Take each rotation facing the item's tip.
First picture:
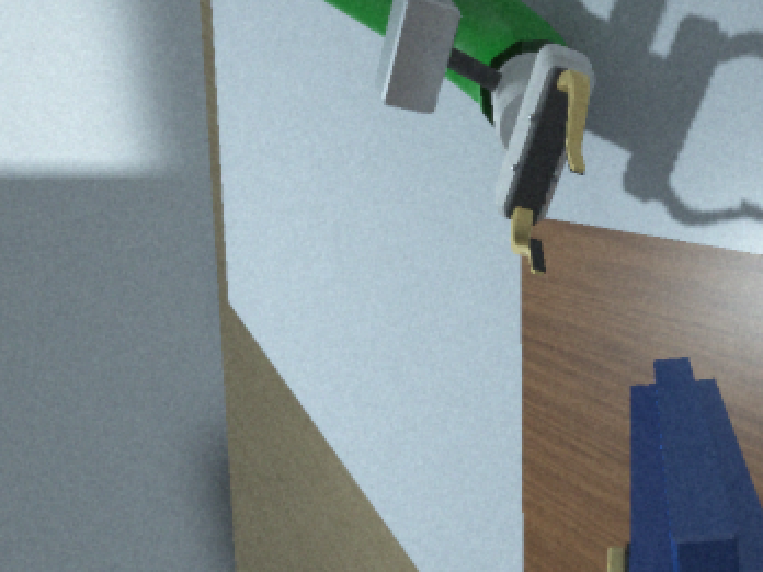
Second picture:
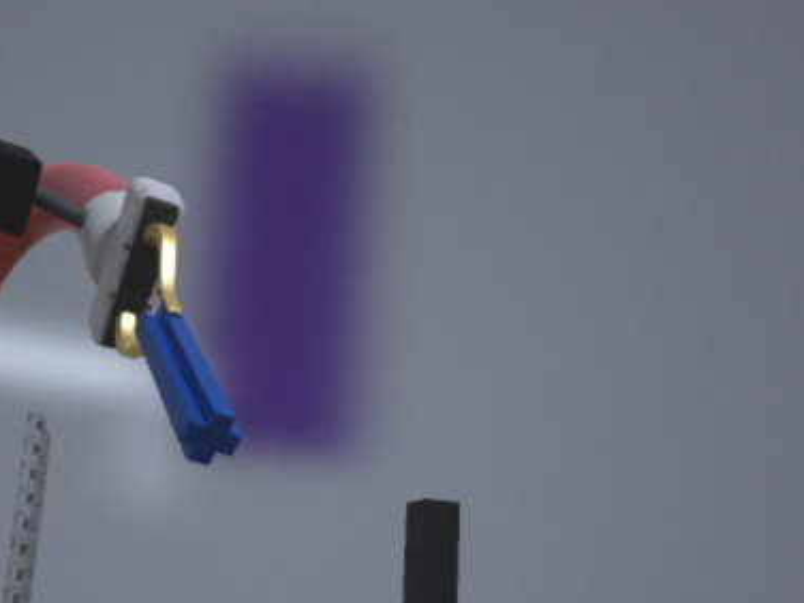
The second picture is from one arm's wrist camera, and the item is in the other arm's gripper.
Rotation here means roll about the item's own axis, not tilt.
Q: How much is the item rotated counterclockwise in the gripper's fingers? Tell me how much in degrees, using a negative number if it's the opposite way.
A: -7
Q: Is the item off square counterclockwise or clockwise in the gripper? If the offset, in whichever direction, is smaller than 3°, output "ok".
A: clockwise
